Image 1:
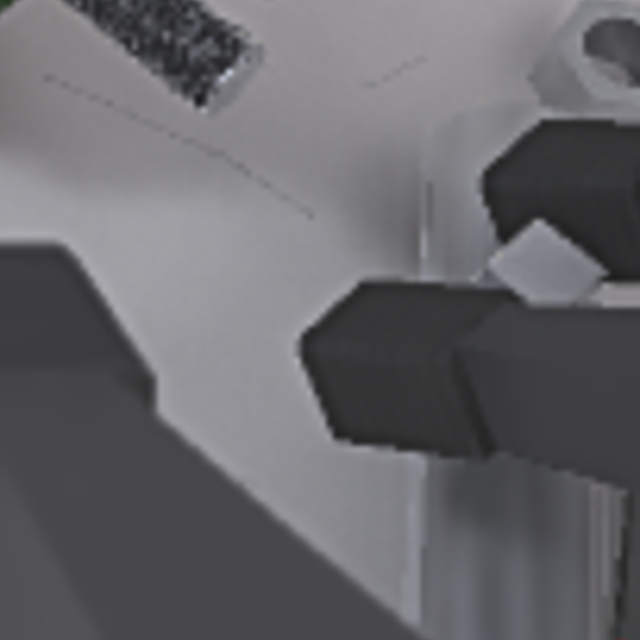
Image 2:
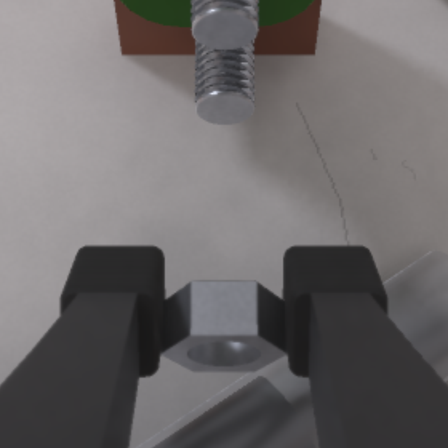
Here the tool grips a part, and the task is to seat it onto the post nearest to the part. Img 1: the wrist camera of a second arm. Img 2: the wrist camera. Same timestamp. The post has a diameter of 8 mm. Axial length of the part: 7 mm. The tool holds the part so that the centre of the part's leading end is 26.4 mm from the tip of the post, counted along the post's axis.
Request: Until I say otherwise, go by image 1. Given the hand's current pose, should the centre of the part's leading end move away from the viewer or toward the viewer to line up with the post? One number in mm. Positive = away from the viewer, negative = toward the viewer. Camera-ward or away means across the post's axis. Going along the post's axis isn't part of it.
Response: 0.1
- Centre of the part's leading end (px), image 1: (482, 282)
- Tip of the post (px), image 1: (236, 83)
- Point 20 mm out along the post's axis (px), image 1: (421, 232)
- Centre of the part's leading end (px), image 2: (223, 300)
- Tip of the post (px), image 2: (224, 110)
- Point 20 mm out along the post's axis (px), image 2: (224, 251)
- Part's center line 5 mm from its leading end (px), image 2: (224, 339)
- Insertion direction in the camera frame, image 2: [0.00, -0.90, 0.43]
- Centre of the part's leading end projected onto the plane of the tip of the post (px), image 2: (223, 110)
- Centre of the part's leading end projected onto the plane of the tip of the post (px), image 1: (235, 84)
